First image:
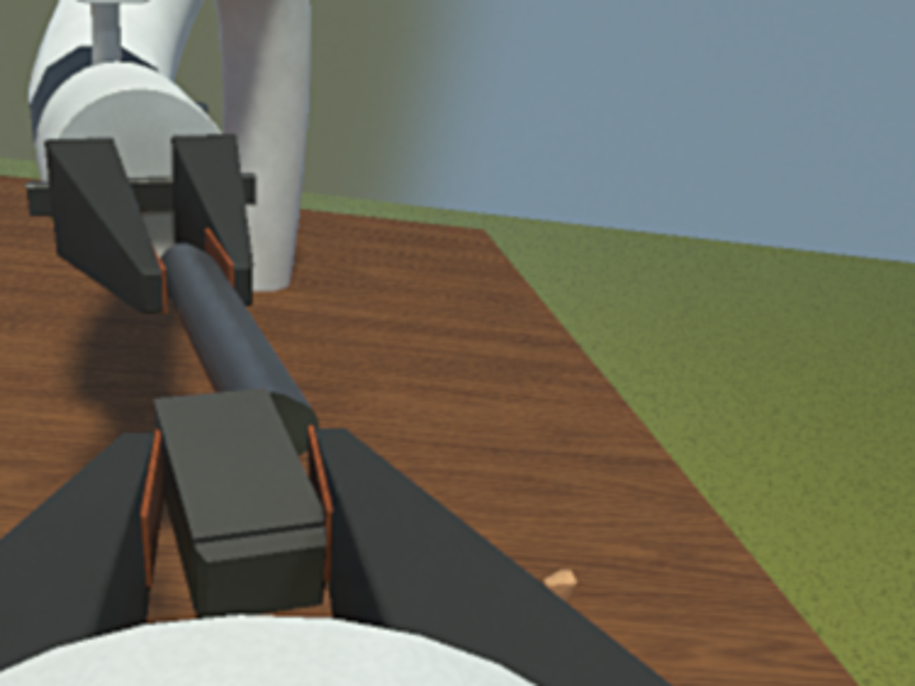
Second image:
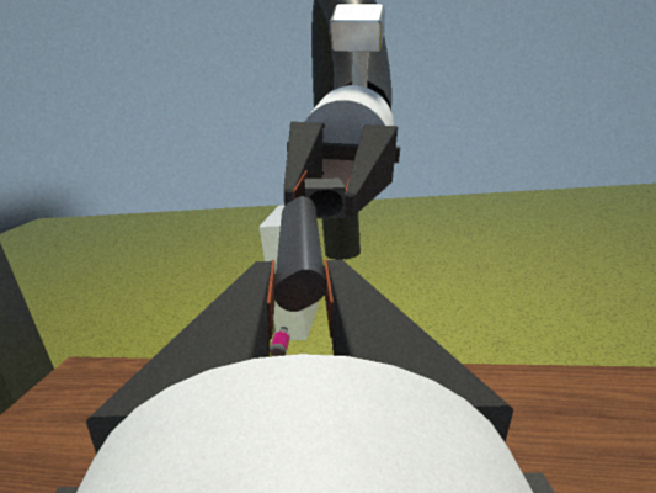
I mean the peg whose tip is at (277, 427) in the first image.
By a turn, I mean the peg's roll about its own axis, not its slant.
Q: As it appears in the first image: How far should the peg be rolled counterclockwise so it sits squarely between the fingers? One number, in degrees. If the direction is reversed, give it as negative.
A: 31
